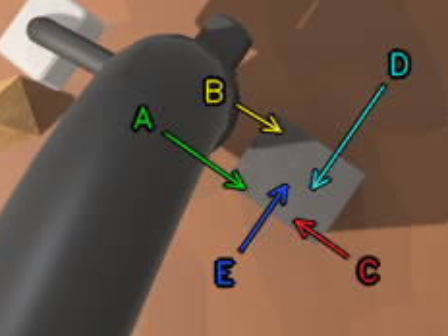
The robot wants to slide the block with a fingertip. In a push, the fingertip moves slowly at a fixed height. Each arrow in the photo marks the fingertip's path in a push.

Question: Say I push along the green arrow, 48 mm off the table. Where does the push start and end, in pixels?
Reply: From (165, 133) to (243, 187)

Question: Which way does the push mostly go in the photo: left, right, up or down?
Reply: right

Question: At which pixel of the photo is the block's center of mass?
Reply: (294, 174)

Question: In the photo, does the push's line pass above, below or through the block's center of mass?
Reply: Below it

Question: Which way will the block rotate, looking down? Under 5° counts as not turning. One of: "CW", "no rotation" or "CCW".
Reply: CCW
